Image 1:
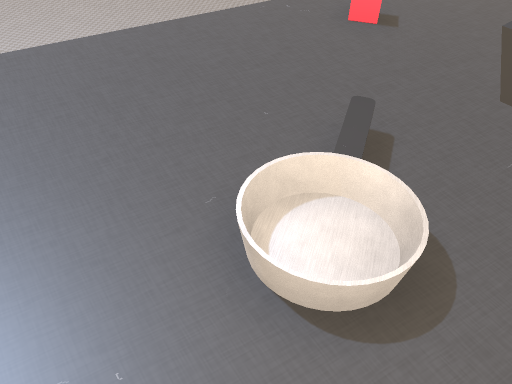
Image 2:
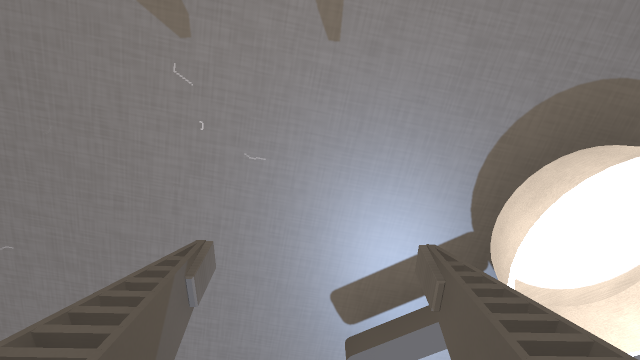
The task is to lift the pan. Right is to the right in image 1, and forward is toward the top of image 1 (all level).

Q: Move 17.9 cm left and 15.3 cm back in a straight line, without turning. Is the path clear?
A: Yes
